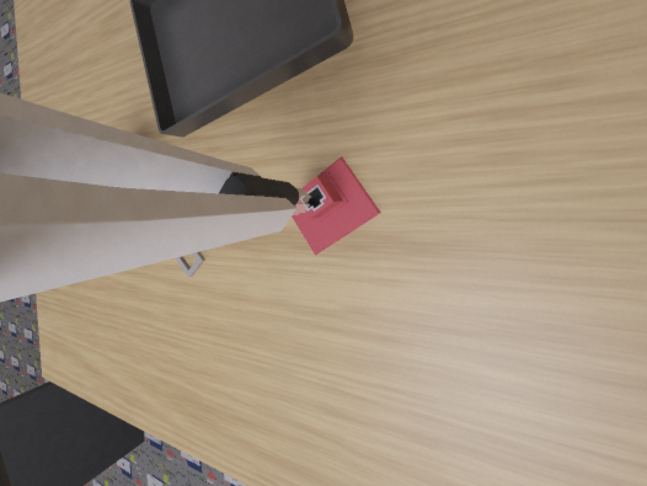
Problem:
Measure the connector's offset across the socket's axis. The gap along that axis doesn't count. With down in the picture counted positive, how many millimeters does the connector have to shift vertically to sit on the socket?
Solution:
-2 mm
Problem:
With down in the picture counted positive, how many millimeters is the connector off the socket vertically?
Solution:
2 mm
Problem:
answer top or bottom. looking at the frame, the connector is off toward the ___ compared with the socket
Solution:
bottom
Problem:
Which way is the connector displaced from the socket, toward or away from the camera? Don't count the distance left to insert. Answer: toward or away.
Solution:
toward
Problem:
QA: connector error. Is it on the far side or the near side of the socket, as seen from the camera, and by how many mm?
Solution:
Near side, 9 mm
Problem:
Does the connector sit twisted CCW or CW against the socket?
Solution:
It sits twisted 18.5° CCW.
